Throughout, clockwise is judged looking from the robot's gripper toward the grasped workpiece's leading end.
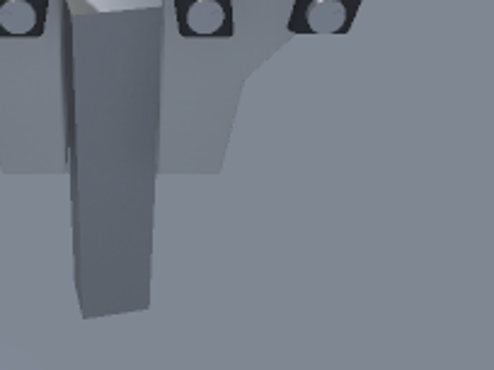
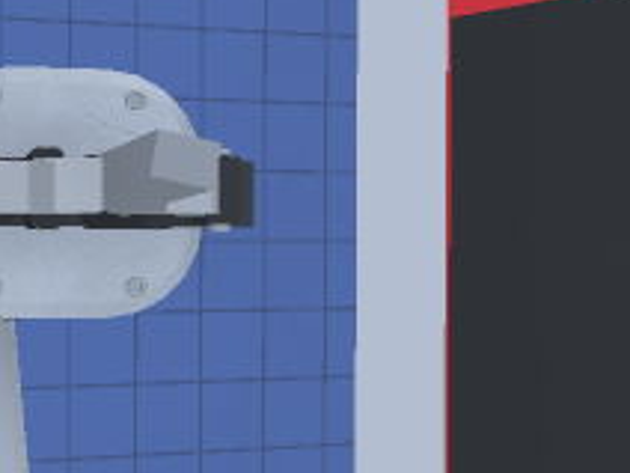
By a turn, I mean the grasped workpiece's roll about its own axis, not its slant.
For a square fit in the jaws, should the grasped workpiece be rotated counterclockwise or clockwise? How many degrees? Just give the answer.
Clockwise, 11.6°

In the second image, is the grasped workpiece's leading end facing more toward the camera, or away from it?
Toward
